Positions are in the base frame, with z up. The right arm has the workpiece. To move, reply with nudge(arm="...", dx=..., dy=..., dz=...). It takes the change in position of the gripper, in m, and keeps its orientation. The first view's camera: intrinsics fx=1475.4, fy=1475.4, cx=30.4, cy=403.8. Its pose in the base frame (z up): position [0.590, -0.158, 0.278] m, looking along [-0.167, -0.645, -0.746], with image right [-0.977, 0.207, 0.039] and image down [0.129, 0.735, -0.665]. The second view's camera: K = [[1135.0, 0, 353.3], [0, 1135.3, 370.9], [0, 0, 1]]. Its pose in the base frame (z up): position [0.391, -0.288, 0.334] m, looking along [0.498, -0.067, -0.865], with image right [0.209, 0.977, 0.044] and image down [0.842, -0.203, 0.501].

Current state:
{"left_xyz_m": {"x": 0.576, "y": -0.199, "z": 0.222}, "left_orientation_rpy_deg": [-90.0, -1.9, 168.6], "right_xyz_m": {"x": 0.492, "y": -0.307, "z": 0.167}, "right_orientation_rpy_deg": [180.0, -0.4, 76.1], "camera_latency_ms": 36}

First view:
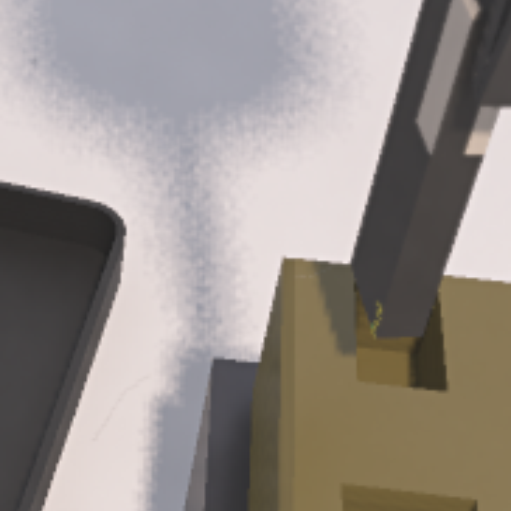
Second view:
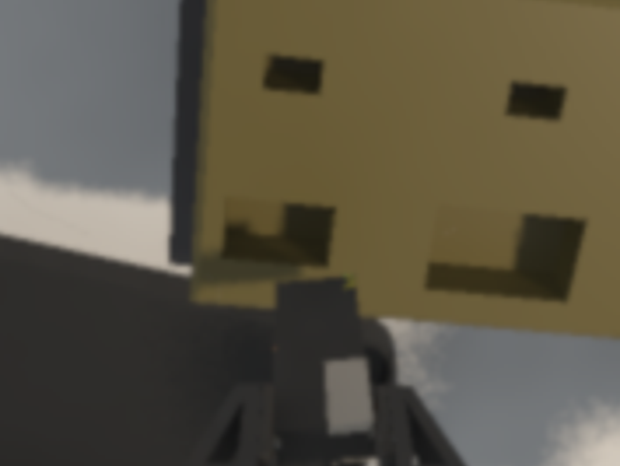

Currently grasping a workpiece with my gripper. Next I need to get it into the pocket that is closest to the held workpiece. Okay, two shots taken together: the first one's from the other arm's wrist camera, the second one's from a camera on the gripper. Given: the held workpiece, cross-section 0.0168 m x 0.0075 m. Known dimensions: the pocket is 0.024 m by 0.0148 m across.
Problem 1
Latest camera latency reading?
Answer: 36 ms
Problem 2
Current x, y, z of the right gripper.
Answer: {"x": 0.492, "y": -0.307, "z": 0.167}
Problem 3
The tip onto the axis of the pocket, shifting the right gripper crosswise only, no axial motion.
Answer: nudge(arm="right", dx=-0.009, dy=-0.006, dz=0.000)
